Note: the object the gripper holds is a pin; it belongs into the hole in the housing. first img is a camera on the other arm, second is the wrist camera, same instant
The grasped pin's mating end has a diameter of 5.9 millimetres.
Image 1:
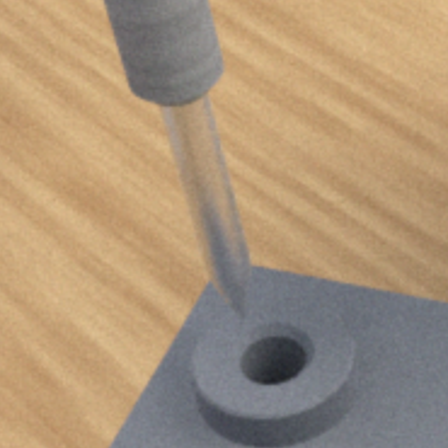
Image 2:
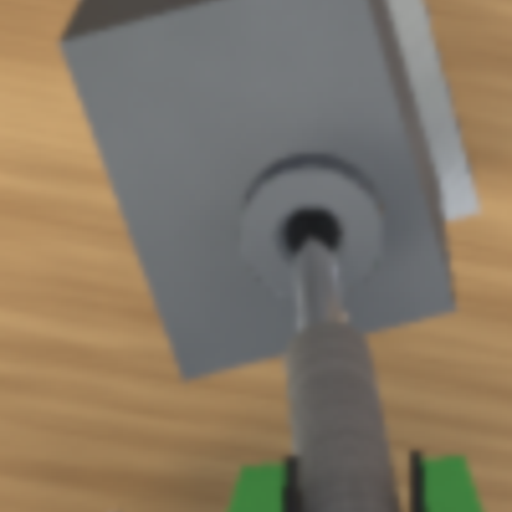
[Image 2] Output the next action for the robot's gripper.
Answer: Swing the pin's tail end 4 deg to the left, pivoting on its tip. Move the pin 3.9 mm further from the camera. Then push it straight in.
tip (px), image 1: (241, 317)
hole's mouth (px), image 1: (272, 354)
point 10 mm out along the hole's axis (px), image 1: (262, 300)
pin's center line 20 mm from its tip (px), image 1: (208, 193)
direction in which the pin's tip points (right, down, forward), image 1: [0.11, 0.74, 0.67]
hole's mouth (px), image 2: (312, 236)
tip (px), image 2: (311, 240)
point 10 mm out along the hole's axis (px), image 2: (310, 264)
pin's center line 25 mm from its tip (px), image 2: (322, 316)
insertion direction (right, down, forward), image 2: [-0.03, -0.43, 0.90]
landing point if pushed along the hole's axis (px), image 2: (312, 212)
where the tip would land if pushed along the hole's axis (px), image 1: (252, 372)
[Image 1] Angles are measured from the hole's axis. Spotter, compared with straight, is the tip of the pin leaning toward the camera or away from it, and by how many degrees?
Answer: Toward the camera, 3°
